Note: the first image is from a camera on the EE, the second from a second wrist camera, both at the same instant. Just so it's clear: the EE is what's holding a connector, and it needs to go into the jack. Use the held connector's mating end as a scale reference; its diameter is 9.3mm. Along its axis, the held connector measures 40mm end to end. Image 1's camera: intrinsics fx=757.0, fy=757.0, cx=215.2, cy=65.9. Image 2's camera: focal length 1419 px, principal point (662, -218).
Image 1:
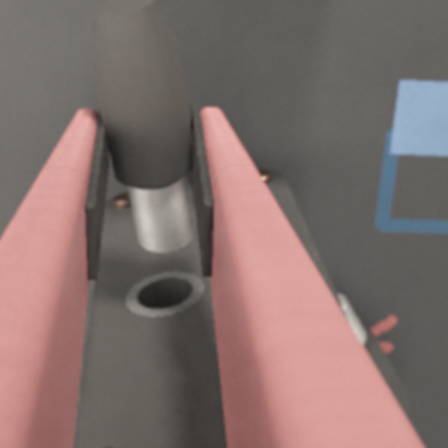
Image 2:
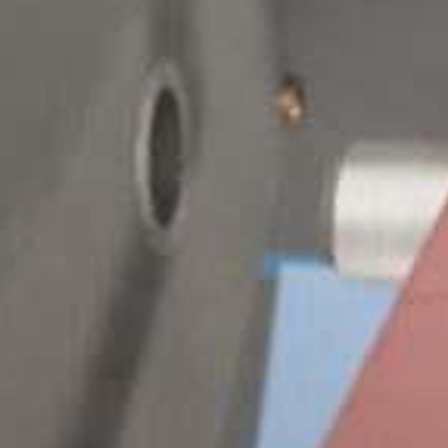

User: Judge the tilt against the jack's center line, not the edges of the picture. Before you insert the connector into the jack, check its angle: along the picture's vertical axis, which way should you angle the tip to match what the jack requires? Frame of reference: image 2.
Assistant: Down

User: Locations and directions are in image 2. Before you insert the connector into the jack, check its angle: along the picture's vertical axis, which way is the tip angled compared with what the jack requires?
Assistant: Up

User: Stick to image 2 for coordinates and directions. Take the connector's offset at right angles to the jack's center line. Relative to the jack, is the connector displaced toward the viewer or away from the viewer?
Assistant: Toward the viewer

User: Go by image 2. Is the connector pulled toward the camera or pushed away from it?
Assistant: pulled
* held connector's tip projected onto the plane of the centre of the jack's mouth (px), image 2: (157, 224)
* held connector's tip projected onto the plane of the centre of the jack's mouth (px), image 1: (180, 304)
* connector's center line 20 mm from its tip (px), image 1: (148, 131)
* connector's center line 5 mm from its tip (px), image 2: (405, 212)
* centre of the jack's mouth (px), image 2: (165, 156)
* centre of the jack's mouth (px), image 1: (164, 293)
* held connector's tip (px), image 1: (168, 240)

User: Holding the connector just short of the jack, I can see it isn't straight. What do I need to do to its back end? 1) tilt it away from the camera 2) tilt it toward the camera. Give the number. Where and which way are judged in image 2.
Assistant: 1

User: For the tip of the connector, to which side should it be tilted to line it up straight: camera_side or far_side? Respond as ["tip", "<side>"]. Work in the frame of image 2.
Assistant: ["tip", "camera_side"]
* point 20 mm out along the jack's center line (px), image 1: (144, 184)
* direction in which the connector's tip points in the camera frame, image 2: [-1.00, -0.01, 0.05]
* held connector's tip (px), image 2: (333, 210)
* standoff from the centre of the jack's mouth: 11.7 mm

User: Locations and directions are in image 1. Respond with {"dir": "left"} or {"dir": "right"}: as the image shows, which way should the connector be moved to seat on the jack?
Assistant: {"dir": "left"}

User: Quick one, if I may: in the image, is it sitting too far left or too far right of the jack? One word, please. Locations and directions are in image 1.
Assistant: right
